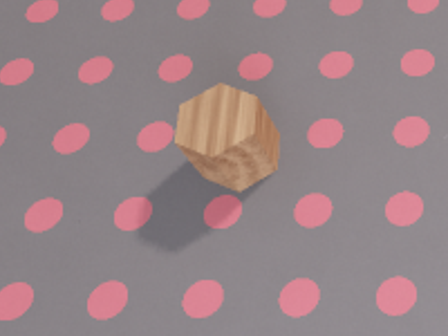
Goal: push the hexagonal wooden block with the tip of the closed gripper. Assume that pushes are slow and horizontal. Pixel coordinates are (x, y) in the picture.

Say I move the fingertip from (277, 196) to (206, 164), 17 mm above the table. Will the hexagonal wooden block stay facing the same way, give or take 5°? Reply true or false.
false

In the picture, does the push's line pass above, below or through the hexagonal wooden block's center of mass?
Below it

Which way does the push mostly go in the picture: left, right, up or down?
left
